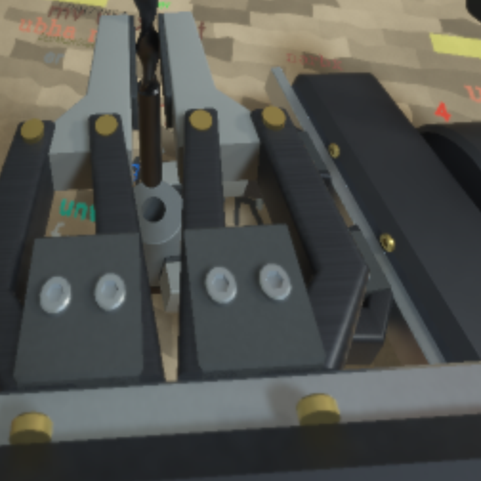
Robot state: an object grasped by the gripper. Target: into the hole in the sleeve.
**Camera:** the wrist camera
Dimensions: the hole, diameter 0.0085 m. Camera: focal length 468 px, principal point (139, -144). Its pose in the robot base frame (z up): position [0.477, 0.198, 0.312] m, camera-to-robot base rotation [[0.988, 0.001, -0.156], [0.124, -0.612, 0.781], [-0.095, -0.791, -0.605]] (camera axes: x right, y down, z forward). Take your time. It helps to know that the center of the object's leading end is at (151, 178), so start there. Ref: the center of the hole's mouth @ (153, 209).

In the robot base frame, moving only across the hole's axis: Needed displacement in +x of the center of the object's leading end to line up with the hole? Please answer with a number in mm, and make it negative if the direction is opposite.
-0.7

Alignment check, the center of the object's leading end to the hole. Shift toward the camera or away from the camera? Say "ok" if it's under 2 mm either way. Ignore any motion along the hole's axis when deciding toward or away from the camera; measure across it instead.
Away

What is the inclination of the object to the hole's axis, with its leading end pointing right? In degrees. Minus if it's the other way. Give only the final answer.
-1

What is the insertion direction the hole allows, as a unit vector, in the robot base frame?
[0.00, -0.28, -0.96]

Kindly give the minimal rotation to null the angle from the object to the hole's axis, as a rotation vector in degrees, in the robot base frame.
[0, -1, 0]

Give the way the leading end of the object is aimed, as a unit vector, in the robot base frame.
[-0.02, -0.29, -0.96]

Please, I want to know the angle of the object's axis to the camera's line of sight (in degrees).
34

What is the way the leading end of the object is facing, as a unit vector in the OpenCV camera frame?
[0.03, 0.93, 0.36]

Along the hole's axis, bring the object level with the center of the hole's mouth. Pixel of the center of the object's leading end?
(154, 220)

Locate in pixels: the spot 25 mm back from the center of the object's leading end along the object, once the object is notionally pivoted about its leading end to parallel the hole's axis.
(147, 122)
